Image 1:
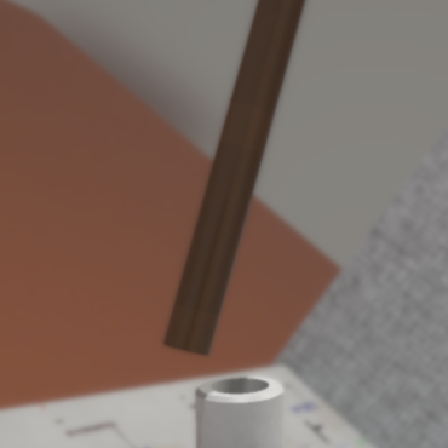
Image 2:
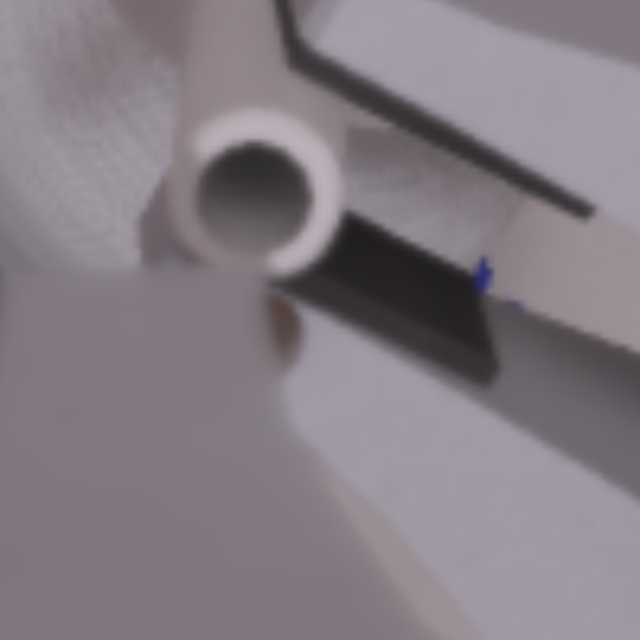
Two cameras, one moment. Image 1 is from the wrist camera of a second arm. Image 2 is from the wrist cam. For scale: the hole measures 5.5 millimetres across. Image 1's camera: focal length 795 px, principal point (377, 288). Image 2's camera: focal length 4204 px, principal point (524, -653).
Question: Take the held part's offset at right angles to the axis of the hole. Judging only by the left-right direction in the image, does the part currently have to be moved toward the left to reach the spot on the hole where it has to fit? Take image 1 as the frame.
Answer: No
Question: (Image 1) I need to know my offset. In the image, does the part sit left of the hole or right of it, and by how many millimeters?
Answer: Left of it, 4.7 mm
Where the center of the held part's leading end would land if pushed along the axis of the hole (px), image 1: (187, 394)
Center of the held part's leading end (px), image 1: (186, 349)
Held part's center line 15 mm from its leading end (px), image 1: (230, 188)
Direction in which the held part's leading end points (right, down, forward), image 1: [-0.25, 0.97, -0.06]
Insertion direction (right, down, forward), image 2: [-0.04, -0.11, 0.99]
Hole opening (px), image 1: (239, 385)
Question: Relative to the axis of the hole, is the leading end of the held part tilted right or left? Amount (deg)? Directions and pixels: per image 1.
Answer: Left, 16°
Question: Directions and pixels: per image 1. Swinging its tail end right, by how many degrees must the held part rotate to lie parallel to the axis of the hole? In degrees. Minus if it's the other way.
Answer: -16
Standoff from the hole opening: 4.1 mm
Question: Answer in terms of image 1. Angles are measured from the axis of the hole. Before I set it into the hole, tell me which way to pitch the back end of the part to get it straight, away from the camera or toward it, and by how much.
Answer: Toward the camera by 9°
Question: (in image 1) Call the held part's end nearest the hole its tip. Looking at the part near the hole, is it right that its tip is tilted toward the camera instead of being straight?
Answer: Yes
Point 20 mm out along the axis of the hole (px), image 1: (237, 169)
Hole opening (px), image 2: (253, 198)
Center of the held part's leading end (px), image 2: (258, 337)
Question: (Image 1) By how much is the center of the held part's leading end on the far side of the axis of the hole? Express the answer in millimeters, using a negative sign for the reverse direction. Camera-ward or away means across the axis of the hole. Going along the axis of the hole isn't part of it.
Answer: -2.1
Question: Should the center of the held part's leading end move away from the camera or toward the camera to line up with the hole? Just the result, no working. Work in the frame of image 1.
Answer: Away
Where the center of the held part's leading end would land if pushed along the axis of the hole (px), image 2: (261, 306)
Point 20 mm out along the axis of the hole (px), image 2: (240, 349)
